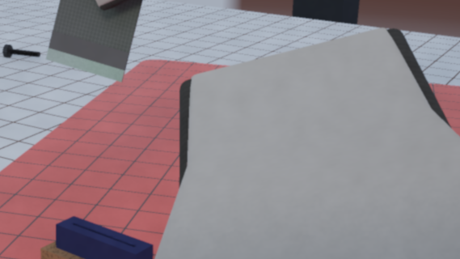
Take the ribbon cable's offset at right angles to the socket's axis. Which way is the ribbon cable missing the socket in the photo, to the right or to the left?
It's missing it to the left.
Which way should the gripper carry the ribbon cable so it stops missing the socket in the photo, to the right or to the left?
It should carry it to the right.
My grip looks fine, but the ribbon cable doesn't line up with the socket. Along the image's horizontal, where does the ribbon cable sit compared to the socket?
To the left of it.
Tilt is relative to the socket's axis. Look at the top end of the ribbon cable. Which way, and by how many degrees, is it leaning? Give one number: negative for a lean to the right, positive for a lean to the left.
-13.8°
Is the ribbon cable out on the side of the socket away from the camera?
Yes
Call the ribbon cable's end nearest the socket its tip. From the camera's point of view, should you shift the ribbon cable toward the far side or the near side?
The near side
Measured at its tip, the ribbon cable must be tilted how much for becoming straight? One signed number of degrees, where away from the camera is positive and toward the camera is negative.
+7.7°
